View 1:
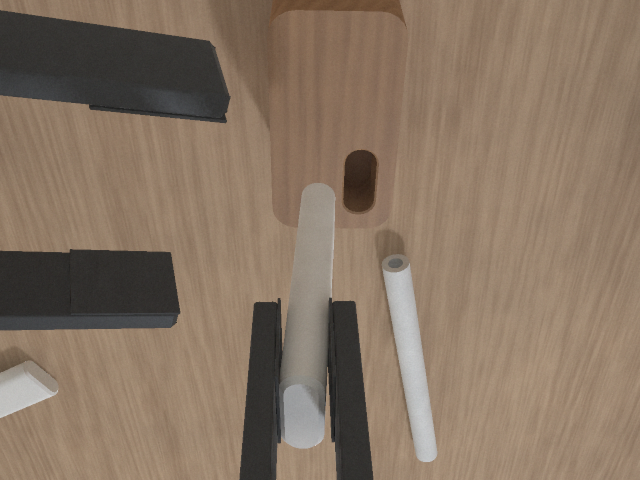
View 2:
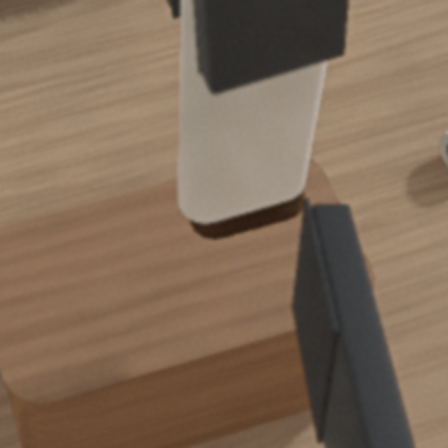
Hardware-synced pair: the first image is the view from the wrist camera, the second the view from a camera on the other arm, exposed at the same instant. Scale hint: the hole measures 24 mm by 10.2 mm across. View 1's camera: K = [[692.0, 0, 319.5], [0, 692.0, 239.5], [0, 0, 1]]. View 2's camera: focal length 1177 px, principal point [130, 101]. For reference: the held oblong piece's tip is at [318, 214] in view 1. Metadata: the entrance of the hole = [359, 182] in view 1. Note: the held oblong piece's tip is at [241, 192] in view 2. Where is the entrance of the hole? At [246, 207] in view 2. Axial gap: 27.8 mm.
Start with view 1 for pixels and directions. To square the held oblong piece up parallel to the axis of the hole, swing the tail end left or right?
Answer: Right

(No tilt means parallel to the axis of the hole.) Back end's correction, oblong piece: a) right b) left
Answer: a

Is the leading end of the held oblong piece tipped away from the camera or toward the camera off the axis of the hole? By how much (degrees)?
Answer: 0°

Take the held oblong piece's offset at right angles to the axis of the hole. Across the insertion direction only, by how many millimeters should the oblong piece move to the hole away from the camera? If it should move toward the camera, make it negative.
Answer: +8.1 mm

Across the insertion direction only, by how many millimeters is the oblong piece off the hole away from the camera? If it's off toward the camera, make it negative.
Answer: -8.1 mm

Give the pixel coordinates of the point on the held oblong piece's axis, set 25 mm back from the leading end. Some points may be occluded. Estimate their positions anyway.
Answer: [313, 271]

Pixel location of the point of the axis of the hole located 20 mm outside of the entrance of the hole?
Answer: [362, 219]

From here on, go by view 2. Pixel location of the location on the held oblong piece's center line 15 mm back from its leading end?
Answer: [246, 145]

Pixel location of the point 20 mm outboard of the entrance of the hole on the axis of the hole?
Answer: [251, 149]

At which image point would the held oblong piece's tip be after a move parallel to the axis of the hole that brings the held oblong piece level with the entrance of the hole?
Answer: [235, 272]

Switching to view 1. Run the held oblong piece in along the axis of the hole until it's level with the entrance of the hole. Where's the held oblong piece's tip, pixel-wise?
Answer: [318, 163]

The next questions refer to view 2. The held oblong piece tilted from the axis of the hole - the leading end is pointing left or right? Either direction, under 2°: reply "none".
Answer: none
